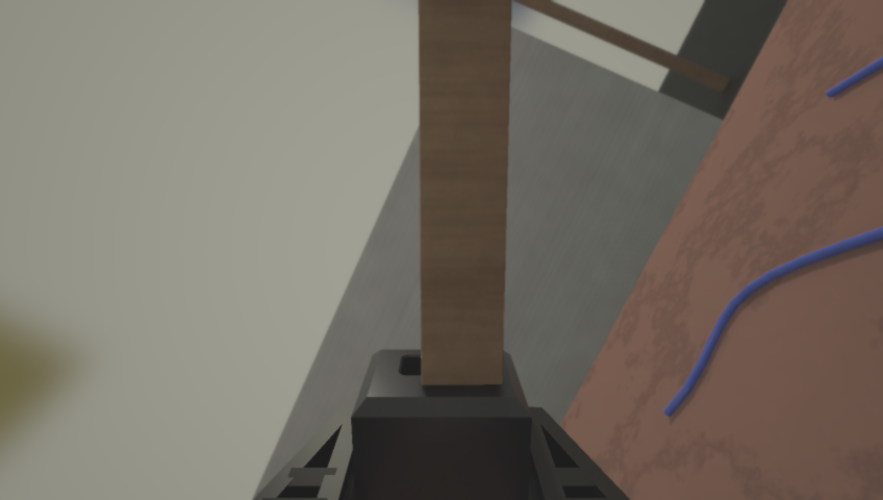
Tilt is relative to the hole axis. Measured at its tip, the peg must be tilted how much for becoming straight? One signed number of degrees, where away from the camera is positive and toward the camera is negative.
+3°

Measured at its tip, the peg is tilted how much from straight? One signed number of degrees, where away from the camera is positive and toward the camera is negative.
-3°

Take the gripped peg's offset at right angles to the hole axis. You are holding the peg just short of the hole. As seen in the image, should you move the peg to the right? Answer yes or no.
No

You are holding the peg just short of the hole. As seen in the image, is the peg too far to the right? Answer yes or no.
Yes

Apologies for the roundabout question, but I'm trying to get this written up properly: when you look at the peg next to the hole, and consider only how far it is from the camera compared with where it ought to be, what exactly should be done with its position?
Move it farther from the camera
